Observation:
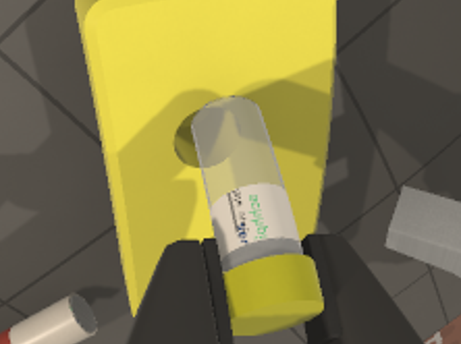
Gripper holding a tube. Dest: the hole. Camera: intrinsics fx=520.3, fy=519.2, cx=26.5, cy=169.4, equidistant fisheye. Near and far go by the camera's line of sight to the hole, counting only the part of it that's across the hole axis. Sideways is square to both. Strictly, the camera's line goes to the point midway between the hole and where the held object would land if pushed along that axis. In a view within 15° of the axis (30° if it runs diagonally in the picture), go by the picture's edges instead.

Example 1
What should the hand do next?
Tilt the tube's back end 14° right and 17° towards the camera, pivoting on its tip. Move the tube 0.5 cm left and 0.6 cm away from the camera. Then slide it straight in.
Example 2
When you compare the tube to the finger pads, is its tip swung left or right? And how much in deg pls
0°
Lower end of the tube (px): (225,117)
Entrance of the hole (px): (207,138)
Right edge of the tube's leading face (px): (254,105)
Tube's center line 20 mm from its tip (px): (249,207)
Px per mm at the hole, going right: 4.7
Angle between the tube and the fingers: 0°
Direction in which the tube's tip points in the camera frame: [0.00, -0.83, 0.56]
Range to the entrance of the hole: 11.0 cm
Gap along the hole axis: 0.5 cm
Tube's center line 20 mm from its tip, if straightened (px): (264,177)
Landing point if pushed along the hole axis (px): (216,105)
